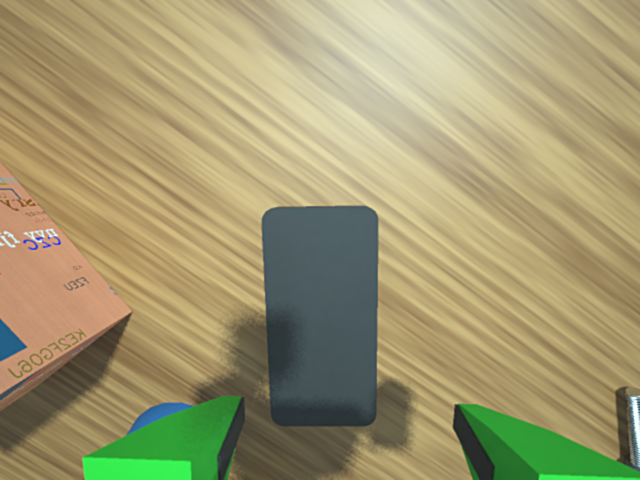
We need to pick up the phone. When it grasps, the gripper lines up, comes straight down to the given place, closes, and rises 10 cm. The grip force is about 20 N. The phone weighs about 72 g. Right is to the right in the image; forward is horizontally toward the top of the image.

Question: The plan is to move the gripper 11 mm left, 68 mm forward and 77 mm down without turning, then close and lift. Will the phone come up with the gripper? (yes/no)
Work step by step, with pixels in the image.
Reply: Open fingertips: (255, 221) and (393, 224)
Their height above the table: 5 mm
Way in: clear.
The fingers overlap it by 4 mm from their tips.
Width at the pads: 69 mm
Once gripped, the pads press on it head-on.
Weight: about 72 g
Center of mass: (321, 320), 63 mm horizontally from the middle of where it's gripped
The pads can hold that.
Answer: yes

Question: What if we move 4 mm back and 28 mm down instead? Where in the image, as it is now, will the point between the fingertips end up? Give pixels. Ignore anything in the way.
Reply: (344, 380)
